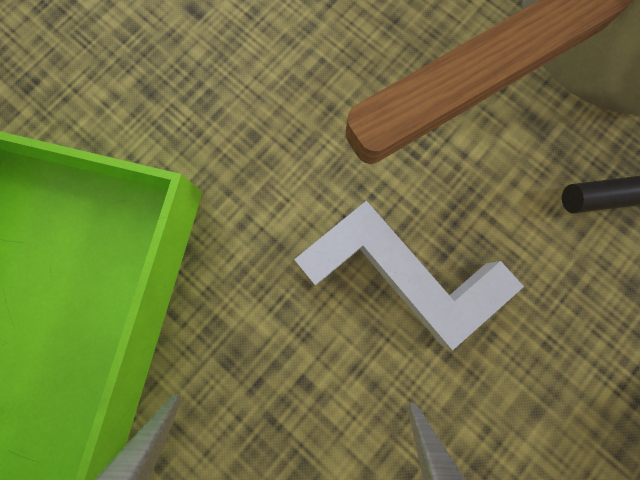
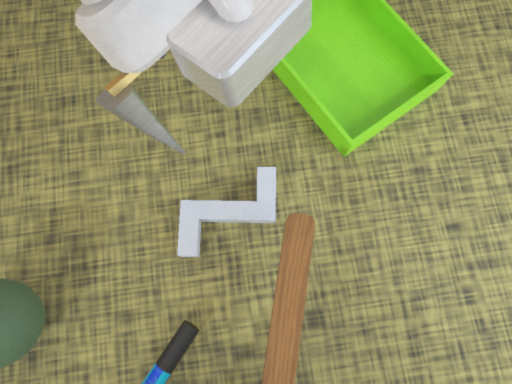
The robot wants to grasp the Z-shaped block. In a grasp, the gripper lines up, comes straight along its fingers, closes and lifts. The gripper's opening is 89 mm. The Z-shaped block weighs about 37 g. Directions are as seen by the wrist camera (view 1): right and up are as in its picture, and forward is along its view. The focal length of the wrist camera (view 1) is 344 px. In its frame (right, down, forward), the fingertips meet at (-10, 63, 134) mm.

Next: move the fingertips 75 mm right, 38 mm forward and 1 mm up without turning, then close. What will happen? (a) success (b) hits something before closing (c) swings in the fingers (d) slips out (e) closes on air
e
